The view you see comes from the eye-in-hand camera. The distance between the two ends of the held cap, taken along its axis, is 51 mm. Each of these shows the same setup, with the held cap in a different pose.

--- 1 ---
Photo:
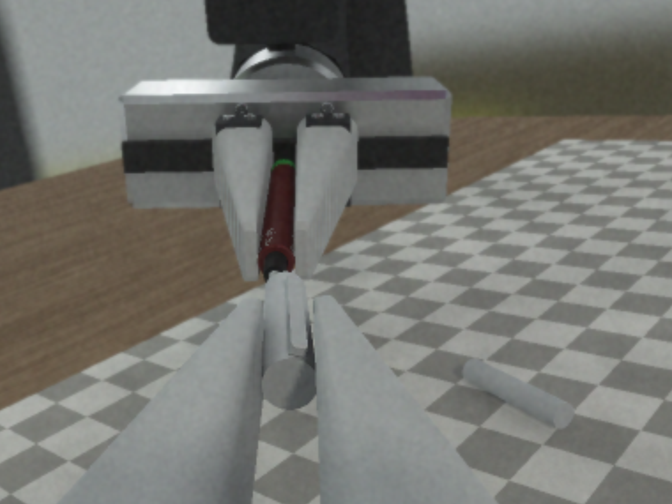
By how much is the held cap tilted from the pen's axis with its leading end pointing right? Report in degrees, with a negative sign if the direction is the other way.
-2

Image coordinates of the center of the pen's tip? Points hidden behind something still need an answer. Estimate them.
x=274, y=286

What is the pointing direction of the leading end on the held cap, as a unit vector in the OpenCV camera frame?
[-0.04, -0.30, 0.95]

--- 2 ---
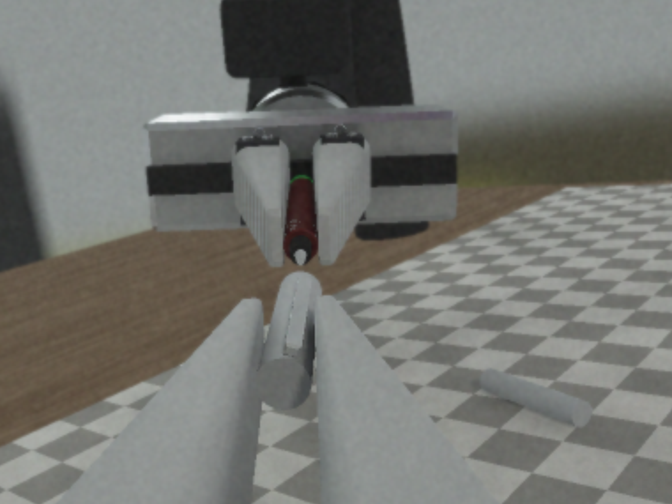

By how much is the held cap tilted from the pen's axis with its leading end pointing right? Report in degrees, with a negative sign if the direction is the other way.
3

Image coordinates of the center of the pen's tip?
x=300, y=261

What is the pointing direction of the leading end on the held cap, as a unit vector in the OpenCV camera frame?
[0.06, -0.30, 0.95]

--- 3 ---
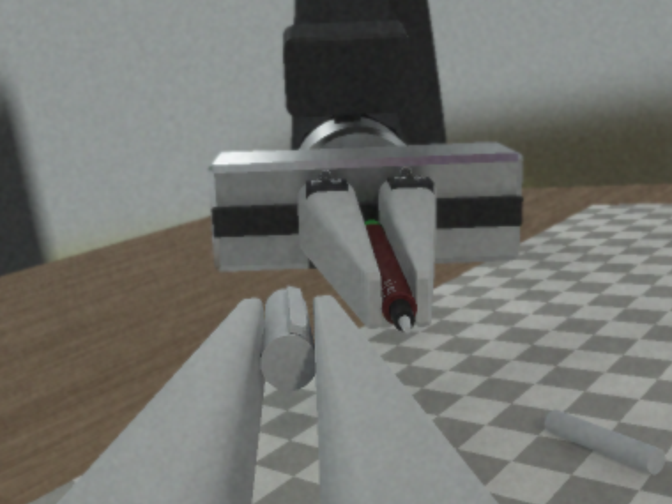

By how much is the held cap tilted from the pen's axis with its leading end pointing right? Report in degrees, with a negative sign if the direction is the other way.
-3

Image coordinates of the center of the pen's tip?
x=407, y=329

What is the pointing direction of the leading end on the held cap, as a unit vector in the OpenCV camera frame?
[-0.03, -0.14, 0.99]

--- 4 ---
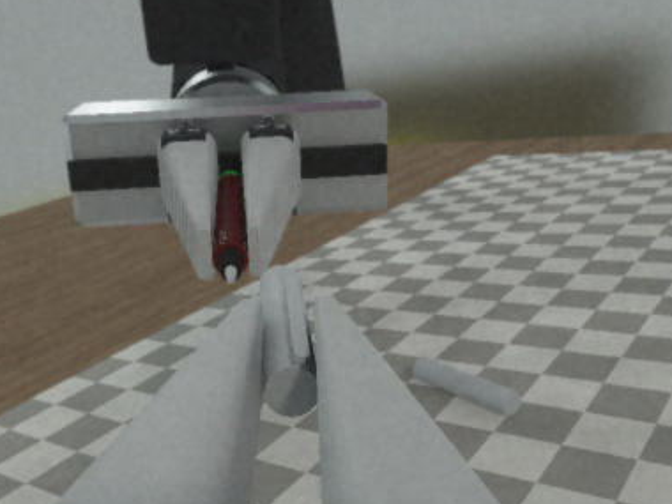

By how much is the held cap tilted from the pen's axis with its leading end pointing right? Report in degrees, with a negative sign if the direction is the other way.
1

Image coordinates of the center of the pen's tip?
x=230, y=279

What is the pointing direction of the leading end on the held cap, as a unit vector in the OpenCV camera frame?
[-0.07, -0.36, 0.93]

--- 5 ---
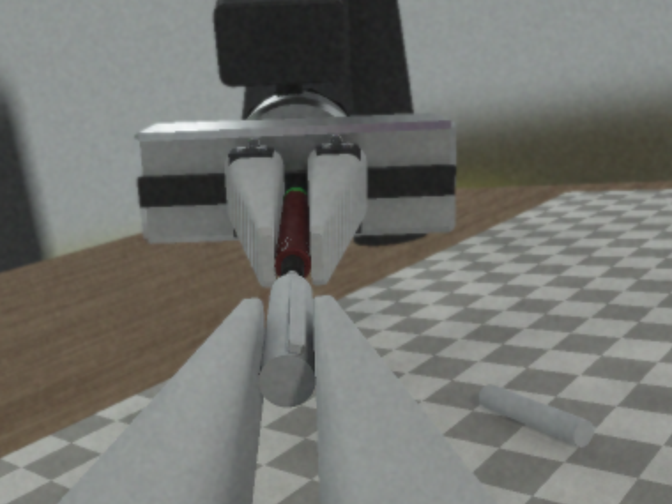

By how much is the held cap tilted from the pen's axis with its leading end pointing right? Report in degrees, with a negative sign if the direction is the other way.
0

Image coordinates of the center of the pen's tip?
x=291, y=283

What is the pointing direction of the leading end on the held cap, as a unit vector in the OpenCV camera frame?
[0.00, -0.28, 0.96]

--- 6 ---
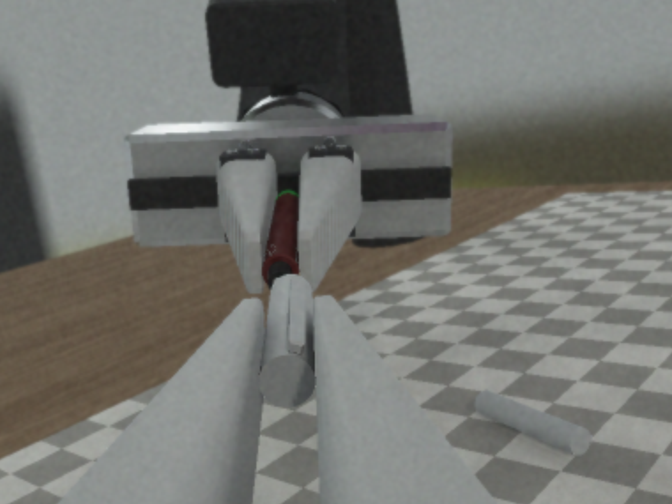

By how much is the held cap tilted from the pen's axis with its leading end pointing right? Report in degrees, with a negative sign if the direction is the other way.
0

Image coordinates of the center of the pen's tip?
x=278, y=291

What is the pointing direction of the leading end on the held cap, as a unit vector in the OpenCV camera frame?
[0.00, -0.28, 0.96]

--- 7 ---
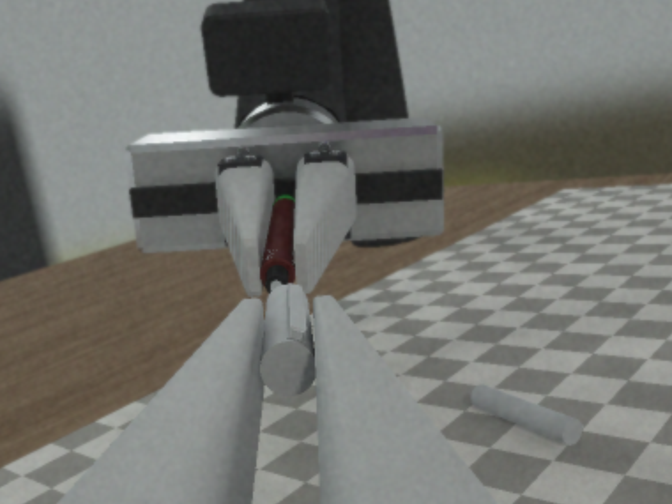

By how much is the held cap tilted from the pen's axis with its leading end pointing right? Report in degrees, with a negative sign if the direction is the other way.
-1

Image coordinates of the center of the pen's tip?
x=275, y=293

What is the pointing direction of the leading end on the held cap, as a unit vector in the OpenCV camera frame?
[-0.02, -0.18, 0.98]

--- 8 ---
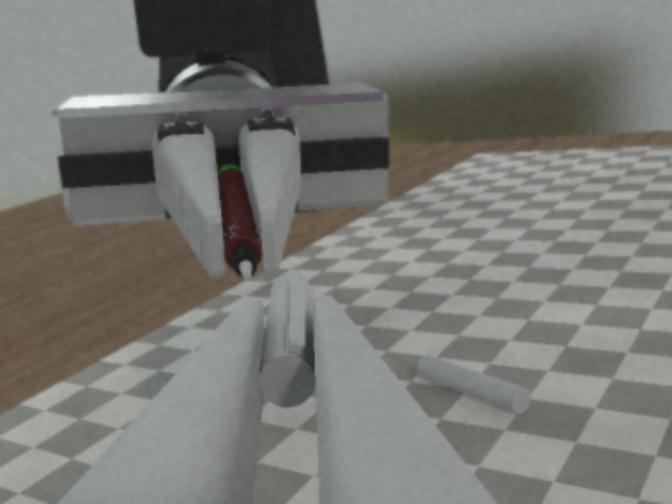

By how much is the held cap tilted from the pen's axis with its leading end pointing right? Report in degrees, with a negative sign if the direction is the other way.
6

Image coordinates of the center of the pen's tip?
x=247, y=275

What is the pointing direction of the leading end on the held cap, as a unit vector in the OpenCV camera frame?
[0.00, -0.28, 0.96]
